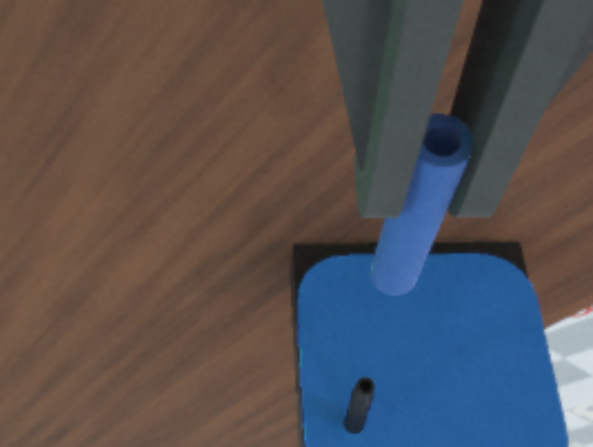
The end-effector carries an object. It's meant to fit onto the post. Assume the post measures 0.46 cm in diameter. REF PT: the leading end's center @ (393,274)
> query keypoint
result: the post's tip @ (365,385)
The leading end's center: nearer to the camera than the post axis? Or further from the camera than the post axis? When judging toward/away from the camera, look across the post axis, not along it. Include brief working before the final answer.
Leading end at (393,274), post at (365,385)
Gap along the axis ≈ 29.2 mm
Pushed straight on, it lands at (372,346)
Its miss has a component of 39.4 px further from the camera
Scale that way ≈ 4.61 px/mm
Offset = 39.4 / 4.61 = 8.5 mm
=> Further

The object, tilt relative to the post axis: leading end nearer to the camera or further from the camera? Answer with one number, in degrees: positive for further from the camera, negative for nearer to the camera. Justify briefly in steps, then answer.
If it were straight, the object would be seen about 31° from end-on
It's seen about 24° from end-on
Its tail end leans 31 - 24 = 7° nearer to the camera, so its leading end points further from the camera
=> 7
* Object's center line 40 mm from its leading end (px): (434,159)
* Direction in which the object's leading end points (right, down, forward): [0.00, 0.47, 0.88]
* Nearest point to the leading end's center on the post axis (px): (386,317)
